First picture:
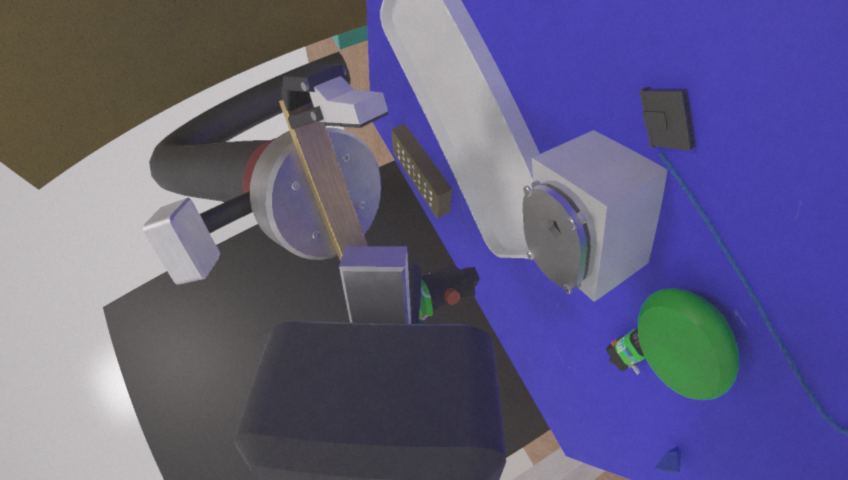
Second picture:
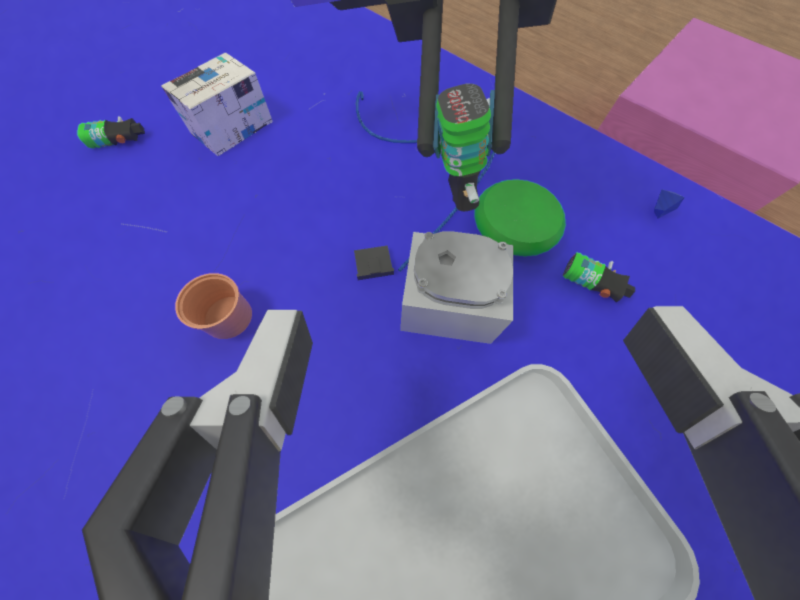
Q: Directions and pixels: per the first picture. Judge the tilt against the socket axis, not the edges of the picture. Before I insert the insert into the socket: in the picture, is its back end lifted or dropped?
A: Lifted
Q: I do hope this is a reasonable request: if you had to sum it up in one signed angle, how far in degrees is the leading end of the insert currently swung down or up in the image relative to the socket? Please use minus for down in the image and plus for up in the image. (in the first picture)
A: -8°
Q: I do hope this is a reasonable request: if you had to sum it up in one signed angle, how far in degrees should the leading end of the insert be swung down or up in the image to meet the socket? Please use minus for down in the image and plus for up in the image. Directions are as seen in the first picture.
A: +8°
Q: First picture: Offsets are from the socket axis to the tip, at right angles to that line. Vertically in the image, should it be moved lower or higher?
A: Higher
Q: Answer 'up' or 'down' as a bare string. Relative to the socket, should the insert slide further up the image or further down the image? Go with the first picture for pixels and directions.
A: up
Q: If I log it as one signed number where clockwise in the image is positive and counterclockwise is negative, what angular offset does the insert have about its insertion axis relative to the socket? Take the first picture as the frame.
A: -17°
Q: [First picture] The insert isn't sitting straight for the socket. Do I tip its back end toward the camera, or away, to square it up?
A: Away
